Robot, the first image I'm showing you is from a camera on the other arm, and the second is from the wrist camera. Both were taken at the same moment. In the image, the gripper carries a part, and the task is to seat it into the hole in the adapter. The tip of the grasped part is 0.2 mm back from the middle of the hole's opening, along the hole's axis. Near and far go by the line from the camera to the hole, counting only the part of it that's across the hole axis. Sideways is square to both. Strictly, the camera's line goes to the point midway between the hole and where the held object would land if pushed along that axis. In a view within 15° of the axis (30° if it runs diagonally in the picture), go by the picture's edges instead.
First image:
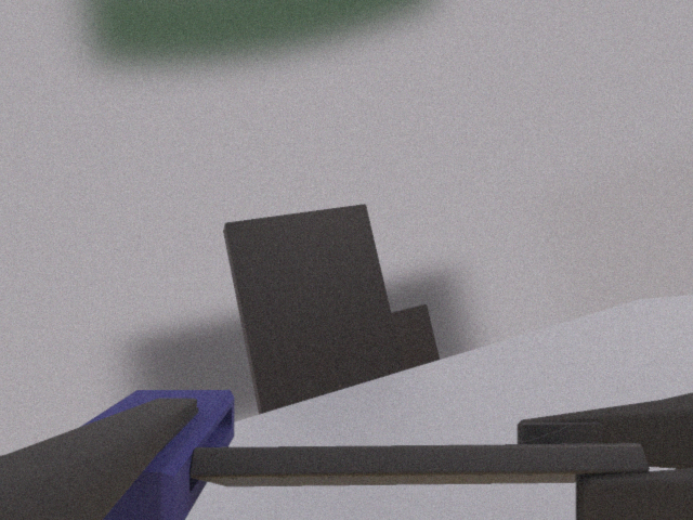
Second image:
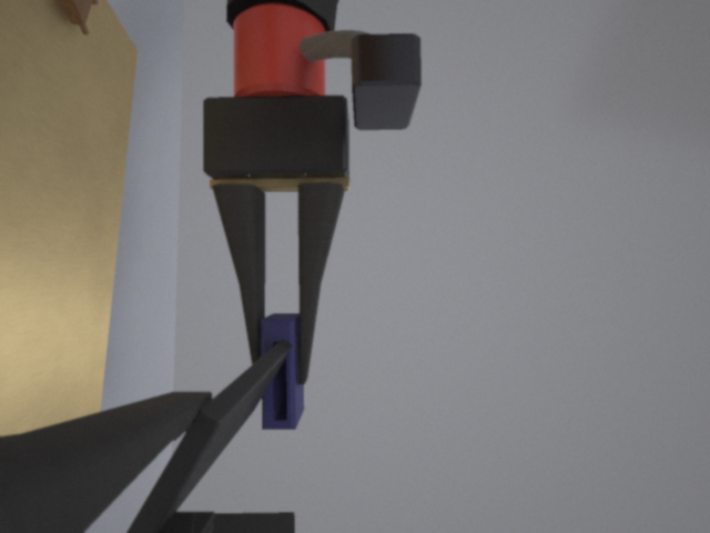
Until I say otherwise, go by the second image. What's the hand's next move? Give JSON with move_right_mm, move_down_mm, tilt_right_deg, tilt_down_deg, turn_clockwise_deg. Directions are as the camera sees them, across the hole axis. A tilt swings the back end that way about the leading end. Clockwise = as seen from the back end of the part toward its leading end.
{"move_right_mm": 7.2, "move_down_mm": 3.6, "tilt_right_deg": 0, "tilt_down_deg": 0, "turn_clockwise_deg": -31}
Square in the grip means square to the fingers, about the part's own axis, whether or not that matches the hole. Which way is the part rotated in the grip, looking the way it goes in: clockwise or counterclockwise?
clockwise
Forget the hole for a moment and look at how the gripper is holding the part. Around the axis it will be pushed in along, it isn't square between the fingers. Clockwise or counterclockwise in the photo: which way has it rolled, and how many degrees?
clockwise, 31 degrees
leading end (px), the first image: (211, 469)
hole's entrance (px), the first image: (214, 443)
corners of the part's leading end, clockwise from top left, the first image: (192, 450), (228, 465), (225, 484), (188, 474)
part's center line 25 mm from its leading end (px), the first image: (287, 468)
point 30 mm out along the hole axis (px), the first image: (303, 442)
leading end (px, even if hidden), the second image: (268, 375)
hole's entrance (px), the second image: (279, 381)
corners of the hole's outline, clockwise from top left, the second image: (272, 341), (286, 341), (287, 420), (273, 420)
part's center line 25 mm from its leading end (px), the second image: (257, 386)
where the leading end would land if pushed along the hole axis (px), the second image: (268, 375)
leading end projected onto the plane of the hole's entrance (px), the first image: (210, 469)
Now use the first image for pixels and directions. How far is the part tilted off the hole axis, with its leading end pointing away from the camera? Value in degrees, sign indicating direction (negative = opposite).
0
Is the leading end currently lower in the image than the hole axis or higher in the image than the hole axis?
lower
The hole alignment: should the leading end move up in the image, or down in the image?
up
